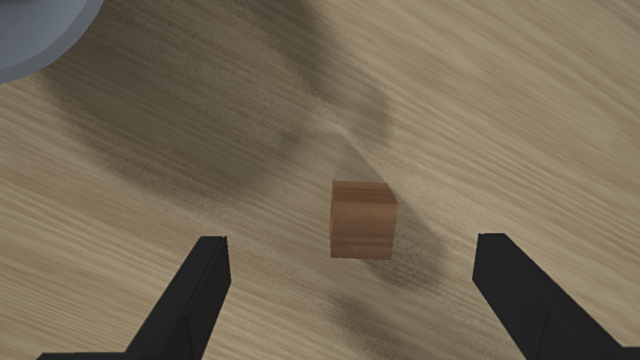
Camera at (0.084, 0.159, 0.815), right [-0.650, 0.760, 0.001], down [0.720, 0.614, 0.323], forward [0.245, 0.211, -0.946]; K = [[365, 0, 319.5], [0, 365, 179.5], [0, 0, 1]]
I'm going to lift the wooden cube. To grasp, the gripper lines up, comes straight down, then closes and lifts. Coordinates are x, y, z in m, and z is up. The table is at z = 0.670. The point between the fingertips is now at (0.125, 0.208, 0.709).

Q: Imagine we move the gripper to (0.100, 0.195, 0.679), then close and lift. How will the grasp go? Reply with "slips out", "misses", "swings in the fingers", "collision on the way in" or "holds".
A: misses
